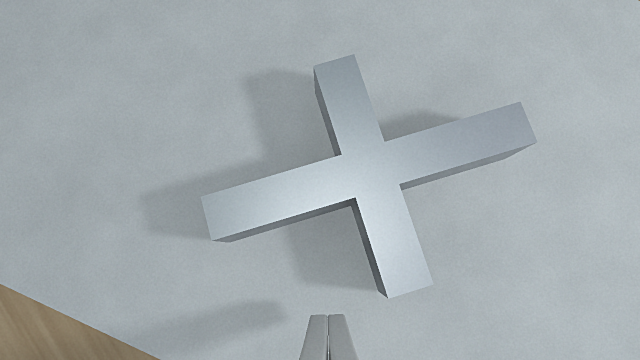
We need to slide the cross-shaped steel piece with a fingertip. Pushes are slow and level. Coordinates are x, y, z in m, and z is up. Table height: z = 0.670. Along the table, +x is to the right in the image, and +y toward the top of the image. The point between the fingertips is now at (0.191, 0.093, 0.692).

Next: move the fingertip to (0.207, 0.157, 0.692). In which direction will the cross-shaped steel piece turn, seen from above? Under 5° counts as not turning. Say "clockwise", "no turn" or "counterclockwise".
no turn
